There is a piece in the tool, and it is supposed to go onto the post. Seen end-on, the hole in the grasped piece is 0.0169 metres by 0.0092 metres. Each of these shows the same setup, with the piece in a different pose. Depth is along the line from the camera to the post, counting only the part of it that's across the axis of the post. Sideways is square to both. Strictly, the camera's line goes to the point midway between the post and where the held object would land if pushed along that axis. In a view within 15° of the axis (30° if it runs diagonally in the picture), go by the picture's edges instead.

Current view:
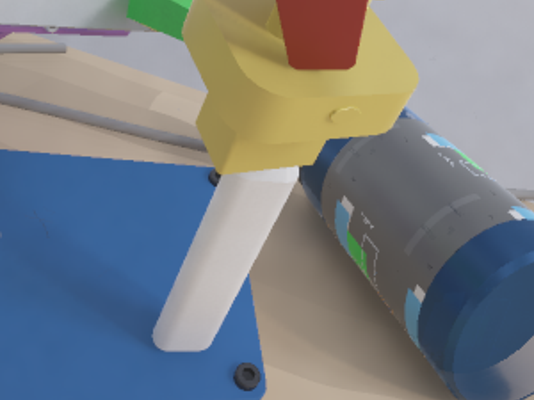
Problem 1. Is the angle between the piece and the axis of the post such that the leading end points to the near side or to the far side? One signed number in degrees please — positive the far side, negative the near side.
-1

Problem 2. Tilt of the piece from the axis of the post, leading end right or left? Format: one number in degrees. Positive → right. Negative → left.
-1
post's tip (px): x=267, y=160

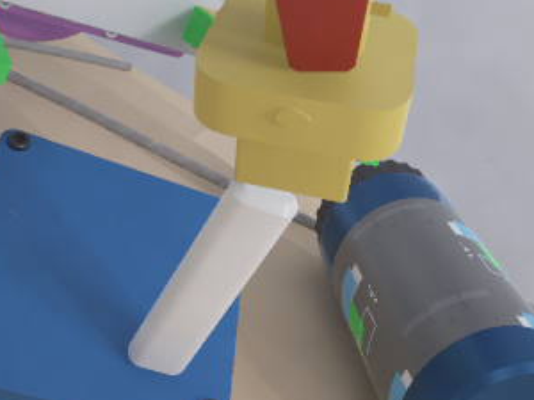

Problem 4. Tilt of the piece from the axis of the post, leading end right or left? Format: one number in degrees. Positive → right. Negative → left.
20
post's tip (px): x=268, y=190

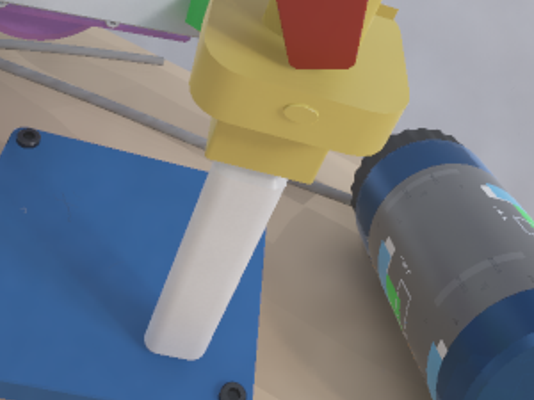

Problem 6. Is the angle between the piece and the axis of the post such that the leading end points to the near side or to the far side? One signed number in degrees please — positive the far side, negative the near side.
0

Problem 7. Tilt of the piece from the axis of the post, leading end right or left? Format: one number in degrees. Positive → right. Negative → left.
0
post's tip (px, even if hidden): x=254, y=162
